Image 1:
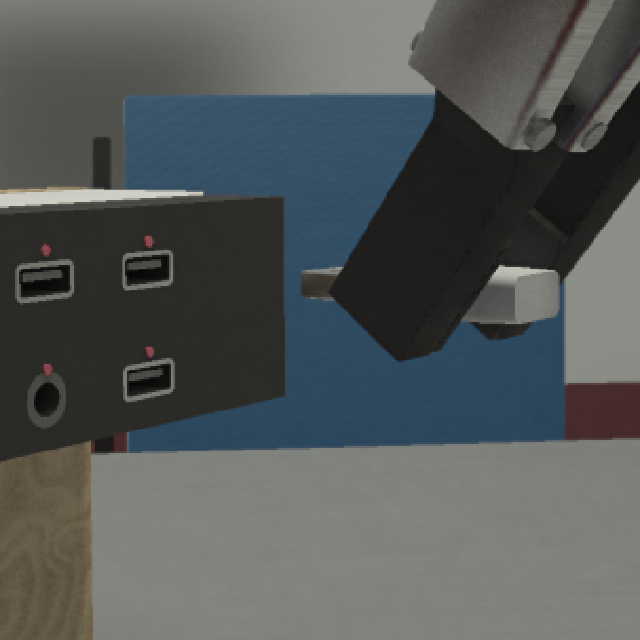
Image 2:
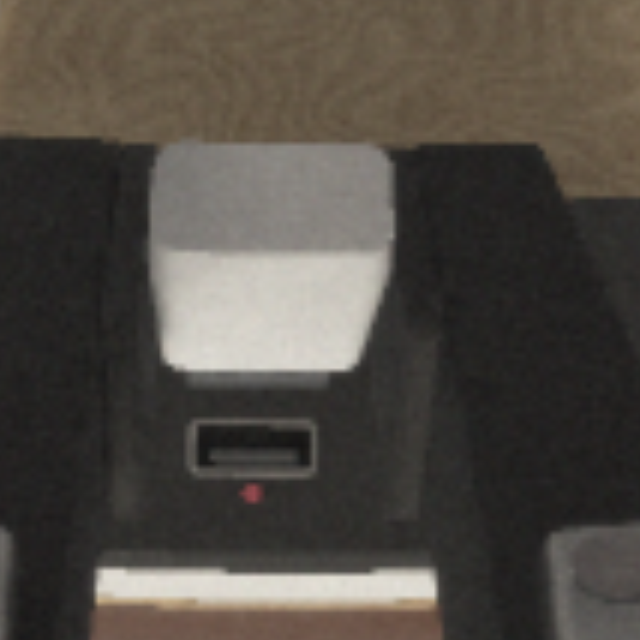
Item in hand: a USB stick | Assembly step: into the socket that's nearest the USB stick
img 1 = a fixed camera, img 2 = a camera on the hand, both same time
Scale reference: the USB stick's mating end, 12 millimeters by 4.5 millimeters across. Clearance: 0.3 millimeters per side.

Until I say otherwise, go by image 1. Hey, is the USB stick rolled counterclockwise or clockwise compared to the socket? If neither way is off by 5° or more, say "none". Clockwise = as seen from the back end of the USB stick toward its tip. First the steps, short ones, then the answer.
Across its tip, its midline runs from (320, 268) to (320, 294)
Matched to the socket, that would run from (320, 268) to (320, 294)
So it's rolled about 0°
Answer: none

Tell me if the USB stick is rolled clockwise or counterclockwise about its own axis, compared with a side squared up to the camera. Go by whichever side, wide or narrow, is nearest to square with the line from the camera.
Counterclockwise

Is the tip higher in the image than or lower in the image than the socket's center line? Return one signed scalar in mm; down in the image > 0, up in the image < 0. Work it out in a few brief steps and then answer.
Tip at (320, 281), socket at (148, 269)
Gap along the axis ≈ 39.8 mm
Pushed straight in, it lands at (148, 270)
Its miss has a component of 0.5 px down in the image
Scale that way ≈ 5.29 px/mm
Offset = 0.5 / 5.29 = 0.1 mm
Answer: 0.1
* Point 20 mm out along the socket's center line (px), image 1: (230, 275)
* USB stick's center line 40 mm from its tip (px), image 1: (529, 296)
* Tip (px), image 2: (257, 362)
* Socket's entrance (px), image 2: (252, 447)
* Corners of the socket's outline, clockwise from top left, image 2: (196, 424), (310, 426), (310, 470), (195, 468)
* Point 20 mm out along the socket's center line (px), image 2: (255, 410)
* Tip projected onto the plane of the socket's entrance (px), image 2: (252, 446)

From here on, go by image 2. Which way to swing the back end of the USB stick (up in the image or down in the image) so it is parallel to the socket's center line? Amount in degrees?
0°
